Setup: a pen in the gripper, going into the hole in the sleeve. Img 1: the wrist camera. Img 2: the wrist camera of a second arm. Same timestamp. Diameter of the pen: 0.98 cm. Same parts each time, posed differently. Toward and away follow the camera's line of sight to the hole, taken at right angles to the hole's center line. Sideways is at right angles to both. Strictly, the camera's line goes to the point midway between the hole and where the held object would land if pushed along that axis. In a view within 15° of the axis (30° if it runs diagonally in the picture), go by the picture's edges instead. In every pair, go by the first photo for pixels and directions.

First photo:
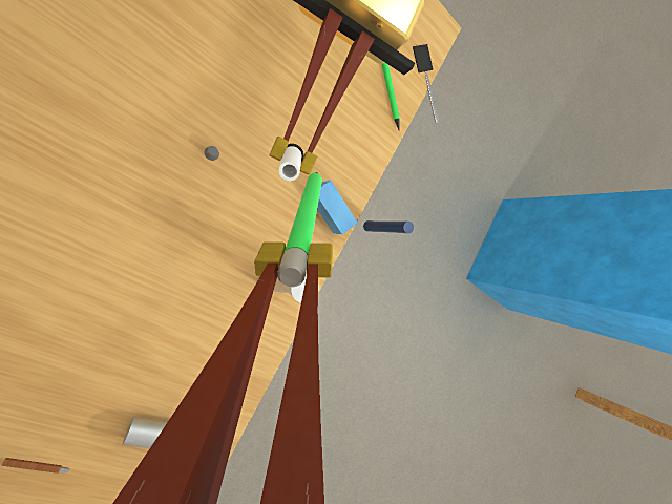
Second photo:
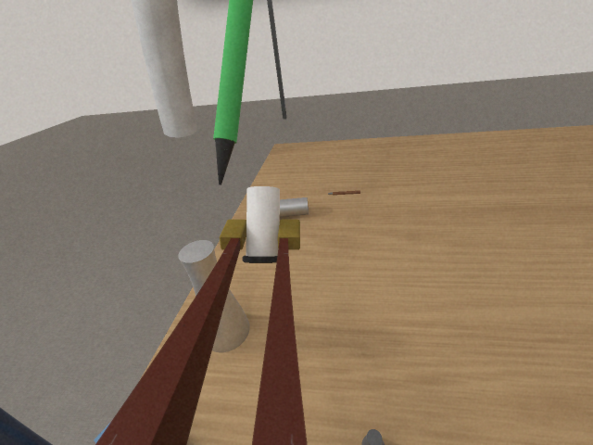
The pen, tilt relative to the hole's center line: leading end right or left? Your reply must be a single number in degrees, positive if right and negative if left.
4
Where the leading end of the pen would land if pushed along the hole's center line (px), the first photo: (316, 172)
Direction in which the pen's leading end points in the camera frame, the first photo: [0.01, -0.46, 0.89]

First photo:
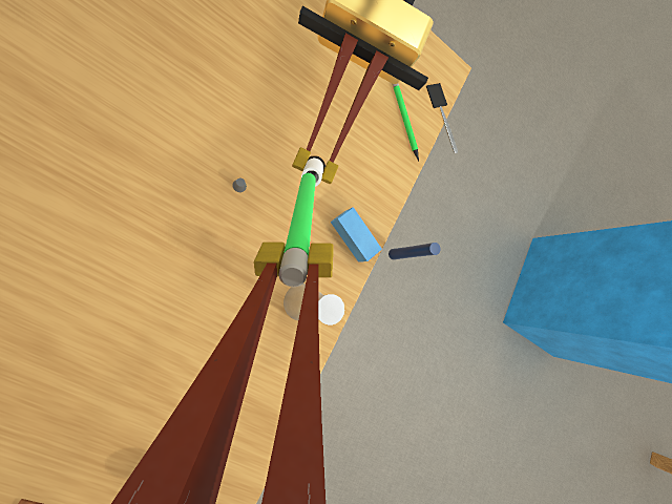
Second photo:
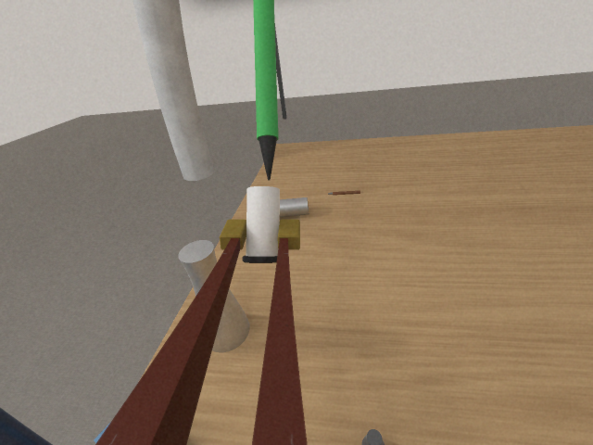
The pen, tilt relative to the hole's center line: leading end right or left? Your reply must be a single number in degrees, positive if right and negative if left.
-2
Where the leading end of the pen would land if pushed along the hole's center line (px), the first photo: (310, 171)
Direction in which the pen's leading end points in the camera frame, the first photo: [-0.03, -0.46, 0.89]

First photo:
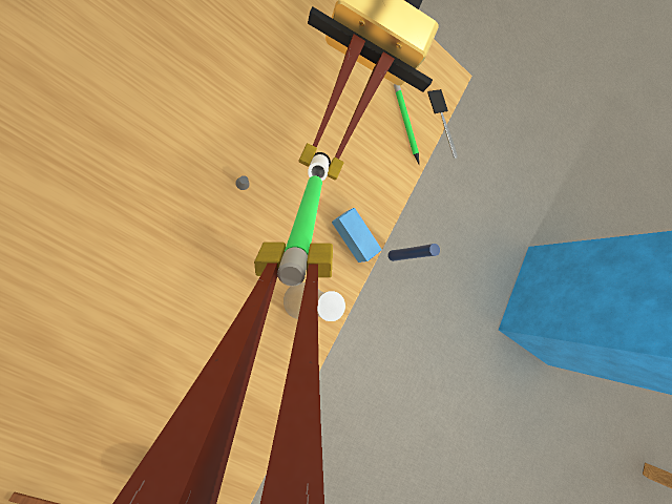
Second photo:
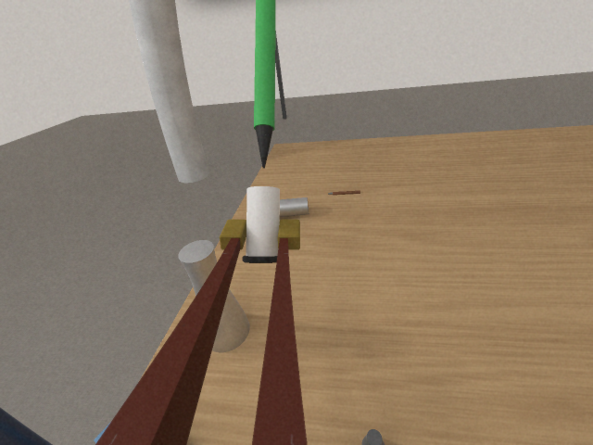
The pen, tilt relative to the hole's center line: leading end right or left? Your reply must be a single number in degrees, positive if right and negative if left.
0
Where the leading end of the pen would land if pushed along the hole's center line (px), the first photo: (317, 172)
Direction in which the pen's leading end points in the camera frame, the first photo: [0.01, -0.44, 0.90]

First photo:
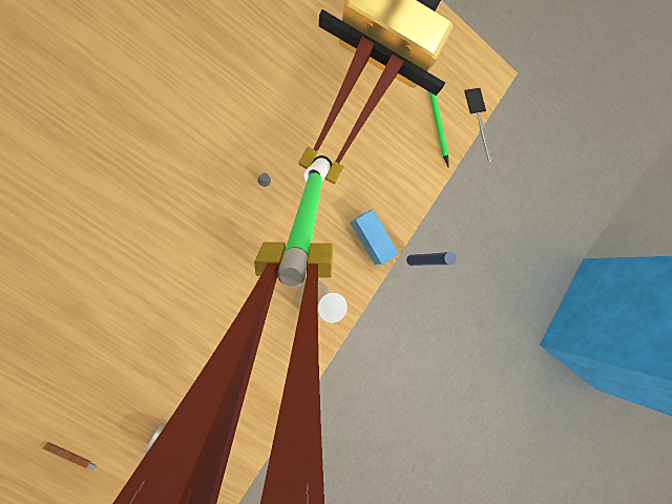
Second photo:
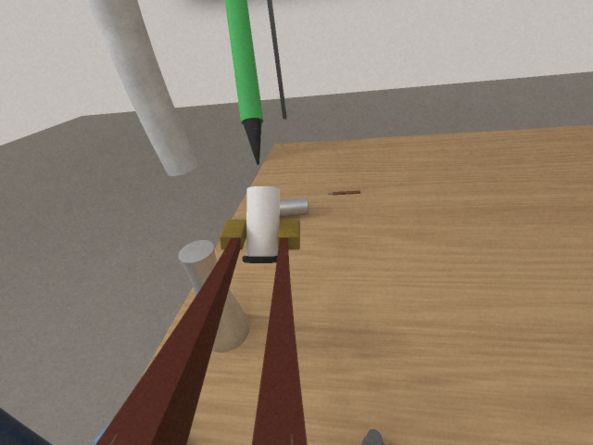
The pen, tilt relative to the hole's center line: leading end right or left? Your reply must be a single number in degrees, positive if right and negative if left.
-9
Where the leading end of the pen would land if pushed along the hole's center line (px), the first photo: (319, 169)
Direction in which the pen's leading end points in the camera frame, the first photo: [0.01, -0.46, 0.89]

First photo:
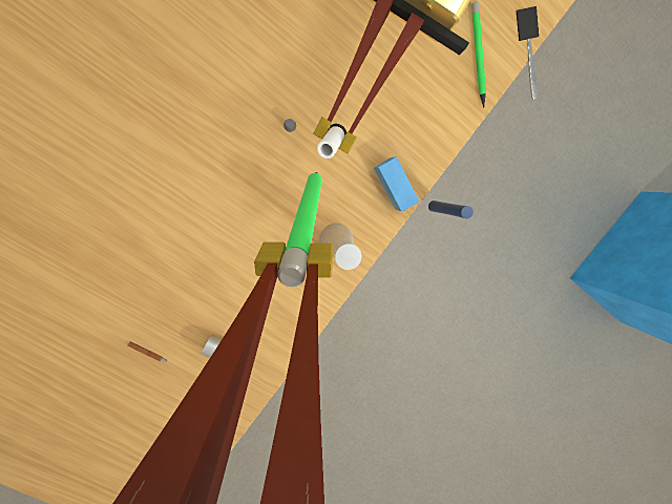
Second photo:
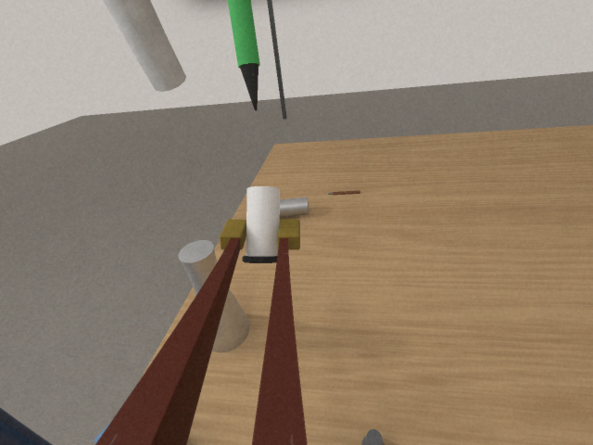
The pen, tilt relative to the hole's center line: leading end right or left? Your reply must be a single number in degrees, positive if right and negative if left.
-5
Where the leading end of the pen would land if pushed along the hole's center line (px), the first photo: (331, 150)
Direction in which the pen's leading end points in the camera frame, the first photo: [0.01, -0.46, 0.89]

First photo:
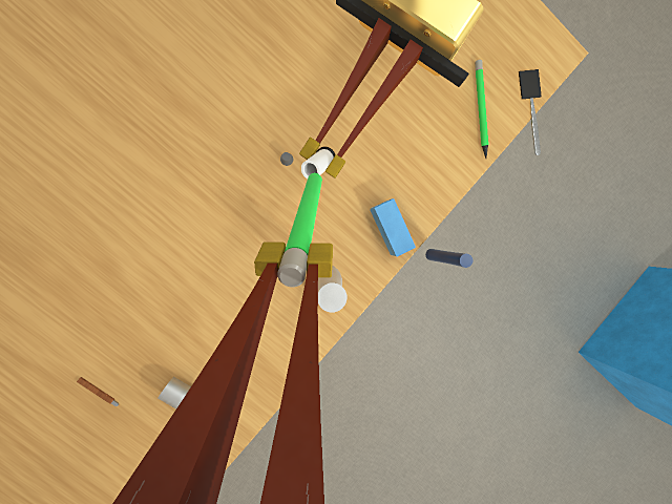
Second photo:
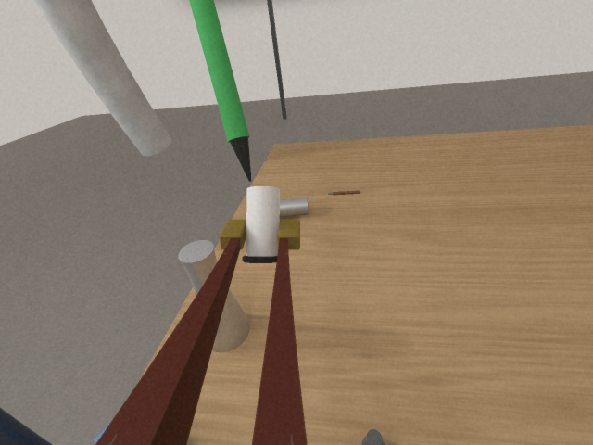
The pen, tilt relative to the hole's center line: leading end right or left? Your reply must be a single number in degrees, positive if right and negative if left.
-19
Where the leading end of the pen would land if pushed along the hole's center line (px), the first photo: (318, 171)
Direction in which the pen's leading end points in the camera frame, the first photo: [0.01, -0.46, 0.89]
